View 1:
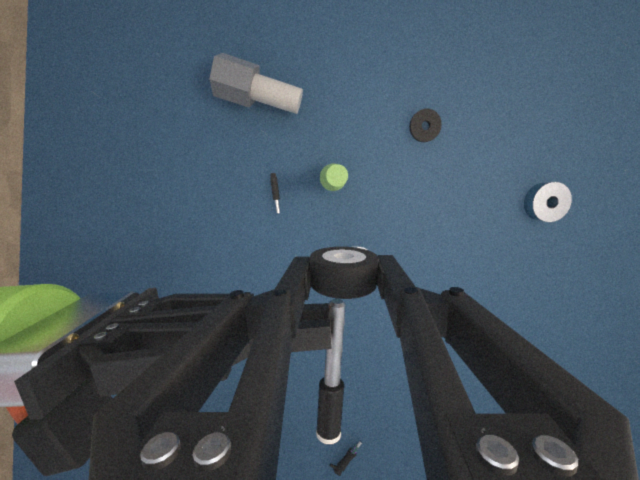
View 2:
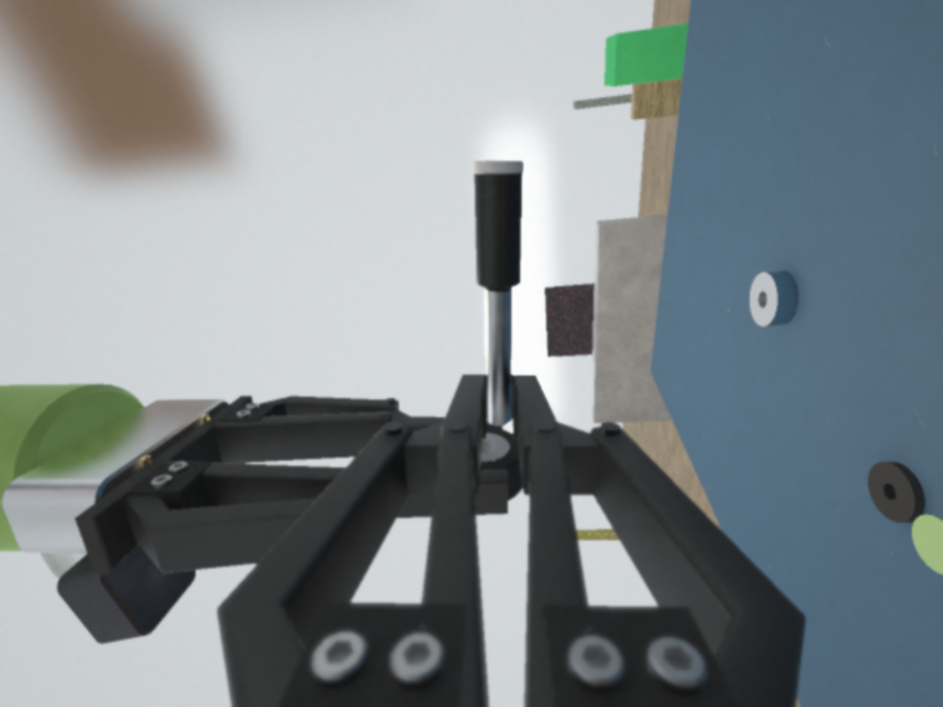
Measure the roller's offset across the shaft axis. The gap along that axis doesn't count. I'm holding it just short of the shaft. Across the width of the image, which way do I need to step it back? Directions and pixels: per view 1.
To the left.
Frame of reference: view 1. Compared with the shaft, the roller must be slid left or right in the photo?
Left
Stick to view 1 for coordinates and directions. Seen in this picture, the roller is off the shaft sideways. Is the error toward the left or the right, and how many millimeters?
Toward the right, 2 mm
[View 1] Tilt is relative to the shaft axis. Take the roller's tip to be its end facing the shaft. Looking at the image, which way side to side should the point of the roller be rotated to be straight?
Left
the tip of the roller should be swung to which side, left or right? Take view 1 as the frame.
left
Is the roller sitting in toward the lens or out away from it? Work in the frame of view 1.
in
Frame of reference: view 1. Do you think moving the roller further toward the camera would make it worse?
Yes
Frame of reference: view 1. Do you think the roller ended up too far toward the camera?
Yes
